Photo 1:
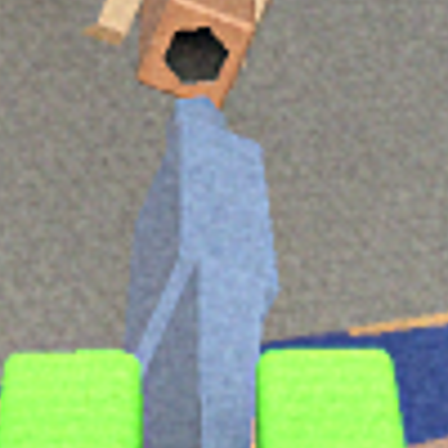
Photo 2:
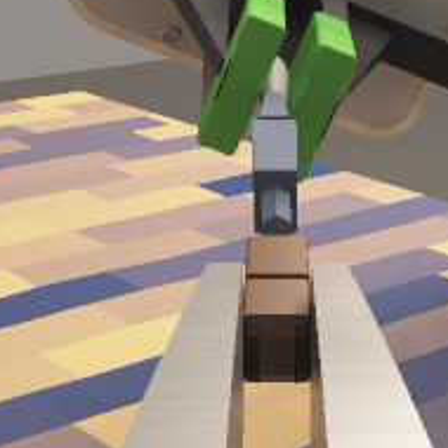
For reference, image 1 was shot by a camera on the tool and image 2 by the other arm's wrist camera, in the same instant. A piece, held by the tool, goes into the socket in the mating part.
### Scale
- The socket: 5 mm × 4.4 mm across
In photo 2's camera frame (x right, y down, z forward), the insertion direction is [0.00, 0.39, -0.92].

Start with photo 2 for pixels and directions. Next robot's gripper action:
It's lined up and straight, so slide it straight in.
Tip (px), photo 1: [195, 119]
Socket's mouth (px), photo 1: [195, 56]
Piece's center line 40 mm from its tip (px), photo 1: [199, 417]
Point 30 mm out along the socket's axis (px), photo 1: [193, 239]
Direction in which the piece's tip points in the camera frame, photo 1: [-0.02, -0.55, 0.84]
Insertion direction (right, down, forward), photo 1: [-0.01, -0.55, 0.84]
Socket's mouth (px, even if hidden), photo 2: [276, 265]
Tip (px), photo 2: [276, 230]
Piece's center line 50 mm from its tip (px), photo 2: [273, 115]
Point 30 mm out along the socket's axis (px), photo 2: [276, 181]
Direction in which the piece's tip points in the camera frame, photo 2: [0.01, 0.39, -0.92]
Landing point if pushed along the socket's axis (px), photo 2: [276, 265]
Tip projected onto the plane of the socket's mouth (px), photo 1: [196, 56]
